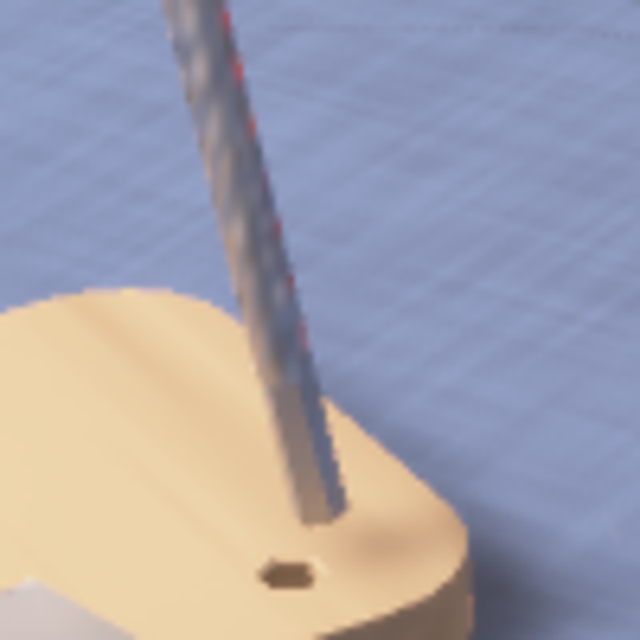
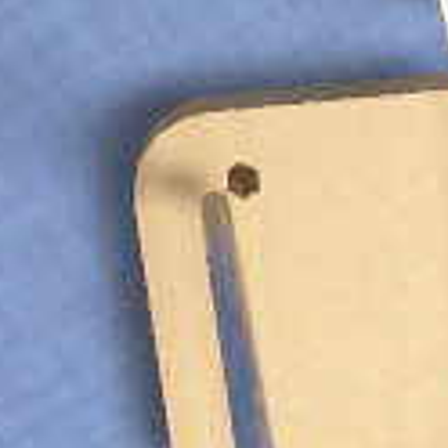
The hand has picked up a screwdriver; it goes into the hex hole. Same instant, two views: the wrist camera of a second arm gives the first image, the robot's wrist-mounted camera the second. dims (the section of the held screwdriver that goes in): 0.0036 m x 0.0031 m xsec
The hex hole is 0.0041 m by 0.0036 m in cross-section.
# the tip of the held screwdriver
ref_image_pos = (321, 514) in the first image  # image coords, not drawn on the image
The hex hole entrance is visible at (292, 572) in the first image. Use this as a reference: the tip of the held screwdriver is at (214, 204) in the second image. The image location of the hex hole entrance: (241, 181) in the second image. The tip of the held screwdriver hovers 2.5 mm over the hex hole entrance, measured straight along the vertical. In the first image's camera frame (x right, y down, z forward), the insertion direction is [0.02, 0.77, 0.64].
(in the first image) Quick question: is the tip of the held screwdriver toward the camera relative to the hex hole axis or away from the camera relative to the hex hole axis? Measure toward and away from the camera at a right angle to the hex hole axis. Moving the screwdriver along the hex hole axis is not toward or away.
away
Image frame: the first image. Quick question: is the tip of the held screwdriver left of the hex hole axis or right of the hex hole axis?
right
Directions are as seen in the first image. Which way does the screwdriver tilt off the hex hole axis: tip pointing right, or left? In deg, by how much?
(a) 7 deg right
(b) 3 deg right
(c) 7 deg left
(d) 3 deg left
a
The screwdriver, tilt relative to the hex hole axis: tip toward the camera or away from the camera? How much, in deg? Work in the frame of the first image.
1 deg toward
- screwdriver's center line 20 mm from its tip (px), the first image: (249, 224)
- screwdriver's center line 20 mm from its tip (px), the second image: (228, 289)
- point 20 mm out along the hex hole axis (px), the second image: (236, 254)
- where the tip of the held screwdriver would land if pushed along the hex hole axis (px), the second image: (215, 195)
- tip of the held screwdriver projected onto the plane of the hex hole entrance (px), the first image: (325, 549)
